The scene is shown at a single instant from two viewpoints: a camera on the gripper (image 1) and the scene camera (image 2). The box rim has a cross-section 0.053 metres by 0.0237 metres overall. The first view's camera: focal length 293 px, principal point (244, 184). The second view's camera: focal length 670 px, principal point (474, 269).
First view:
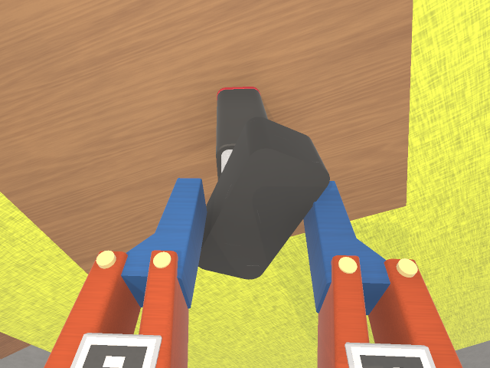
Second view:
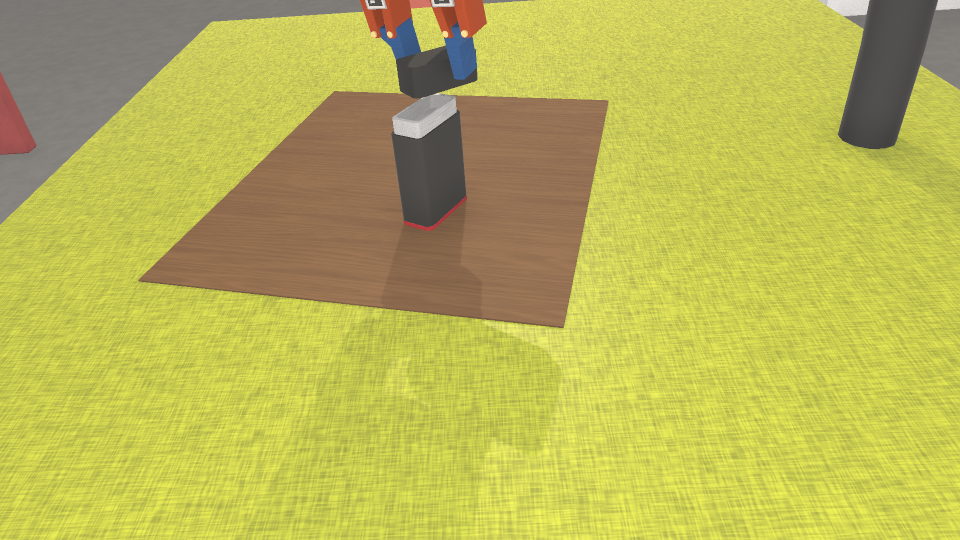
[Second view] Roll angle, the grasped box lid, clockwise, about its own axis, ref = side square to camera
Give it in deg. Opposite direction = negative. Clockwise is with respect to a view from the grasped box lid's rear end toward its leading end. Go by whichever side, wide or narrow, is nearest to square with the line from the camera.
-30

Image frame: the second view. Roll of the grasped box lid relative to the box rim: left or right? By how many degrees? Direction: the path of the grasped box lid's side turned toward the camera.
left, 25°

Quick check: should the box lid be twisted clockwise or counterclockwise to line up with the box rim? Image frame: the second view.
counterclockwise

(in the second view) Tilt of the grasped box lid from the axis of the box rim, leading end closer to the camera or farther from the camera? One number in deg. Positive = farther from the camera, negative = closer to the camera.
-1

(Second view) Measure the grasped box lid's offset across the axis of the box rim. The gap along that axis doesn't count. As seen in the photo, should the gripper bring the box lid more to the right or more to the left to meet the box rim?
It should bring it more to the left.

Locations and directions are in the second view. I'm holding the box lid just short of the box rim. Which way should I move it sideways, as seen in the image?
Left.

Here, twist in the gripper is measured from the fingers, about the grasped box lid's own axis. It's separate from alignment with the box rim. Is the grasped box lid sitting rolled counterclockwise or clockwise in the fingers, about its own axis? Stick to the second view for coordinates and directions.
clockwise

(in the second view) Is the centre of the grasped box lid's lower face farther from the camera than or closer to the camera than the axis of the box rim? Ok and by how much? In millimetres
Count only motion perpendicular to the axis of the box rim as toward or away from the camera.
farther, 17.0 mm
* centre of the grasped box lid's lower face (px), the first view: (251, 186)
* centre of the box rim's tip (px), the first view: (249, 210)
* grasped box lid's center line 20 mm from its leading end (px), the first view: (255, 220)
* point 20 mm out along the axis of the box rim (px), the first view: (253, 242)
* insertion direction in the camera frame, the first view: [-0.07, -0.59, 0.80]
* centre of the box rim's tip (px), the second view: (424, 107)
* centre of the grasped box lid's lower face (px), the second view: (439, 85)
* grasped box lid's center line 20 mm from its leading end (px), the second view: (436, 58)
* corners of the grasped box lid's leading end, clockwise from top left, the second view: (397, 90), (460, 71), (480, 80), (415, 100)
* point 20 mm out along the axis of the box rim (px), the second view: (421, 80)
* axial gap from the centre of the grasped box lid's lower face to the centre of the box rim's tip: 9.1 mm
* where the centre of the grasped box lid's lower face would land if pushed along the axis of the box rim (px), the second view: (440, 96)
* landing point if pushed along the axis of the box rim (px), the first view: (249, 173)
